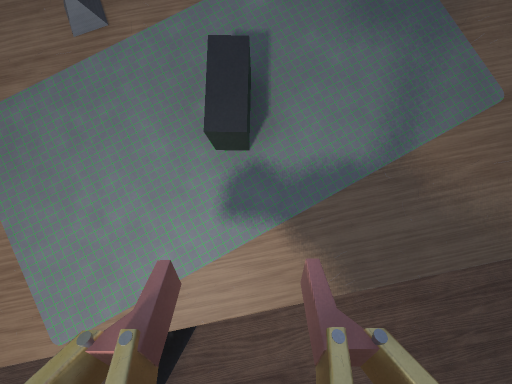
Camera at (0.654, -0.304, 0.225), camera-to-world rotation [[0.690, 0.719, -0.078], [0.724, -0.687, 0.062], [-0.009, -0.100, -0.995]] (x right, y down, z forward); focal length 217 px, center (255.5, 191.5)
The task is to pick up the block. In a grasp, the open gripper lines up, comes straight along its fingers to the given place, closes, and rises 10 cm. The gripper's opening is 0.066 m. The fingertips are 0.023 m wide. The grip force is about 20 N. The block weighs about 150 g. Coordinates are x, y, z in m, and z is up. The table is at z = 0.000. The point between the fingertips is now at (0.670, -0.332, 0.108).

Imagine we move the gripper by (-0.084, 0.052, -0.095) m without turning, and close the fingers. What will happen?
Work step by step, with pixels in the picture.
Open fingertips: (194, 147) and (260, 146)
Their height above the table: 0.014 m
Way in: clear.
The fingers overlap it by 0.011 m from their tips.
Width at the pads: 0.035 m
Once gripped, the pads press on it head-on.
Weight: about 150 g
Center of mass: (230, 98)
The pads can hold that.
Answer: It's held firmly, and lifts cleanly.

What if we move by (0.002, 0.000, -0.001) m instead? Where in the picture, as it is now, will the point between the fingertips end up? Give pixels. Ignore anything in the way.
(242, 275)

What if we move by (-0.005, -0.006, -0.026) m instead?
(231, 262)

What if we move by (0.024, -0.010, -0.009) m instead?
(257, 313)

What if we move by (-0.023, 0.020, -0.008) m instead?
(238, 213)

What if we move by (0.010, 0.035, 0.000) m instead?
(300, 239)

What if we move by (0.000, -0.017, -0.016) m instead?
(220, 285)

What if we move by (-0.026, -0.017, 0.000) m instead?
(182, 259)

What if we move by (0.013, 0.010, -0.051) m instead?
(266, 257)
